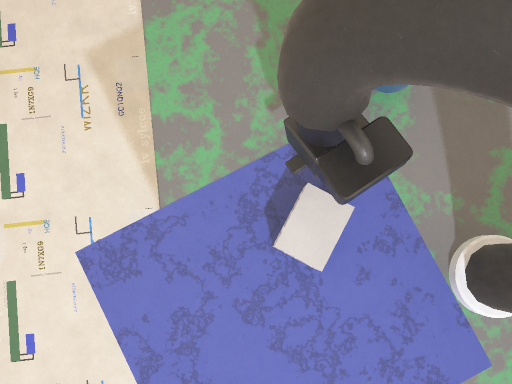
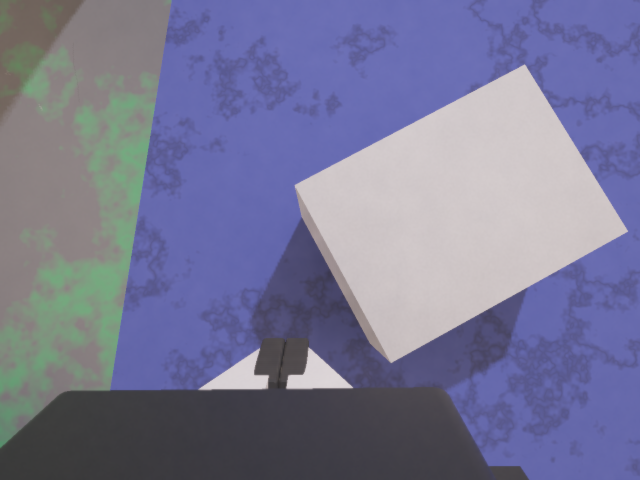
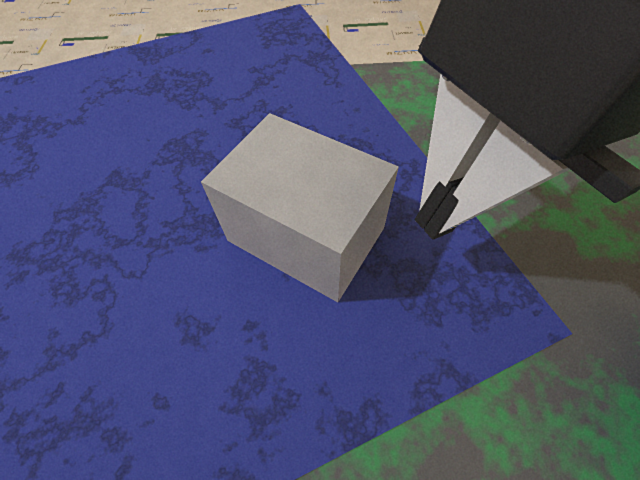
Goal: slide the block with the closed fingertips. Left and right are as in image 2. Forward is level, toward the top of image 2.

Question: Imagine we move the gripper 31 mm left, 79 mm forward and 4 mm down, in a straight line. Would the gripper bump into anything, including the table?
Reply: No.

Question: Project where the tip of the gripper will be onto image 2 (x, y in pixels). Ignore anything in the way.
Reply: (193, 108)
